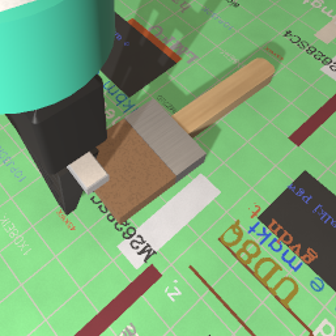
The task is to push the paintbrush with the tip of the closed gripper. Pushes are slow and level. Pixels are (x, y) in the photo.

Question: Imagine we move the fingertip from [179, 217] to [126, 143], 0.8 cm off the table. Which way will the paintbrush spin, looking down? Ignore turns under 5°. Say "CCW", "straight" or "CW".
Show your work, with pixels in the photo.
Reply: In the photo, it goes mostly up.
The center of mass is at [169, 135].
The push's line passes left of the center of mass.
Pushing up, left of the center of mass, turns it clockwise.
Answer: CW
